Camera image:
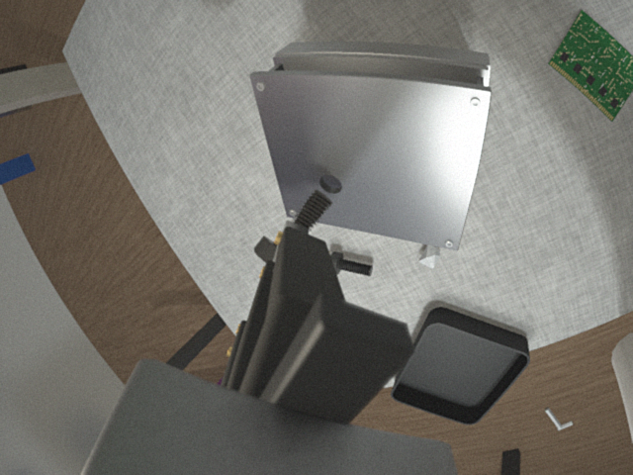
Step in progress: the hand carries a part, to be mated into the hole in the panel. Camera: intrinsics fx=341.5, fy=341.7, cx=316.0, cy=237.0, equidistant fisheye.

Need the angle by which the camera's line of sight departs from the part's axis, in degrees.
82
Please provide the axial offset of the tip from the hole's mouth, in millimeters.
9.4
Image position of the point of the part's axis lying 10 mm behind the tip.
[311, 212]
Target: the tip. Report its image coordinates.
[323, 196]
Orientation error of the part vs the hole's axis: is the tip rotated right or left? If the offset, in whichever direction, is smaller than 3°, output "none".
Right
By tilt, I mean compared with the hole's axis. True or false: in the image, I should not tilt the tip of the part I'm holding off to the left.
False
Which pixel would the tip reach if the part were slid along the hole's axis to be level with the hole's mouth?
[330, 184]
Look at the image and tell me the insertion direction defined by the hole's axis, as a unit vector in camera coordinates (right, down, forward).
[0.37, -0.72, 0.58]
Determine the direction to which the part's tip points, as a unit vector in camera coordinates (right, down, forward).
[0.62, -0.79, 0.04]
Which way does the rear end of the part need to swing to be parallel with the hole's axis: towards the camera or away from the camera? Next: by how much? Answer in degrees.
34° towards
